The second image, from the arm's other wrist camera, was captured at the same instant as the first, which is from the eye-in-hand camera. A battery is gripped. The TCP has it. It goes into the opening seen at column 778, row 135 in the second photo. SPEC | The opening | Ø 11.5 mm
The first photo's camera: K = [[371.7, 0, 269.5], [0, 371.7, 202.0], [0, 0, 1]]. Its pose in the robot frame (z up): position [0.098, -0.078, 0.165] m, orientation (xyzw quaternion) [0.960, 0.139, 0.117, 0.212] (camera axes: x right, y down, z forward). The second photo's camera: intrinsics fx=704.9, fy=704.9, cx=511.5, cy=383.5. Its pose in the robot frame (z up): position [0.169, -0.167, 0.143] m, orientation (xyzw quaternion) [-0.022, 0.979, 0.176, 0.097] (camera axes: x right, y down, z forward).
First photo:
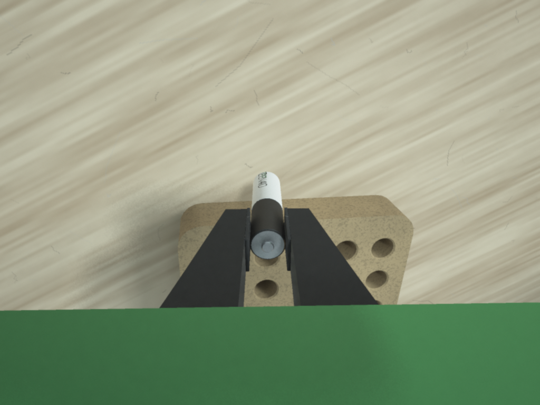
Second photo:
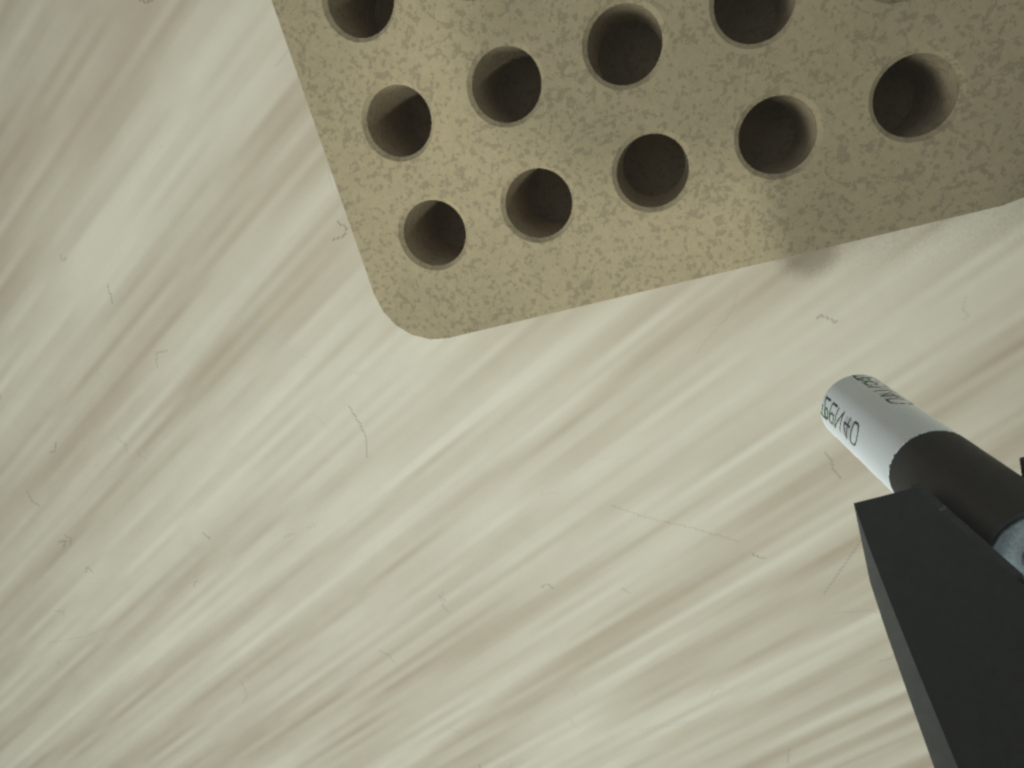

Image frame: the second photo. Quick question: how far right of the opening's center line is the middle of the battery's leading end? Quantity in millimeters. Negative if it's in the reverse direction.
14.8

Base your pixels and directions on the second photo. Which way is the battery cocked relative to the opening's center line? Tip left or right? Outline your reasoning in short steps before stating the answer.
Tip at (854, 406)
30 mm back along its center line: (960, 492)
If it were straight, that would be at (918, 501)
The difference has a component of 40.5 px right
At about 9.5 px/mm, that's 40.5 / 9.5 = 4.3 mm
Its tail end leans asin(4.3 / 30) = 8° that way, so its tip points left
Answer: left

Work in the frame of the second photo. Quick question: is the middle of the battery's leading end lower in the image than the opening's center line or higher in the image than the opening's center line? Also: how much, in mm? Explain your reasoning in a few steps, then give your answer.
Tip at (854, 406), opening at (778, 135)
Gap along the axis ≈ 10.1 mm
Pushed straight in, it lands at (839, 383)
Its miss has a component of 247.1 px down in the image
Scale that way ≈ 6.27 px/mm
Offset = 247.1 / 6.27 = 39.4 mm
Answer: lower, 39.4 mm
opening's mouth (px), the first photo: (267, 257)
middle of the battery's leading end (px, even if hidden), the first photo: (266, 183)
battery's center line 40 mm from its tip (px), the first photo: (267, 237)
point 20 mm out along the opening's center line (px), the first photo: (274, 284)
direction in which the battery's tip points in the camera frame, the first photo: [-0.02, -0.45, 0.89]
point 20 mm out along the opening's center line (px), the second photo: (801, 137)
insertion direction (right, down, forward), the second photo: [0.20, -0.34, 0.92]
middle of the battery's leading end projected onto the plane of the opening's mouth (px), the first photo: (262, 174)
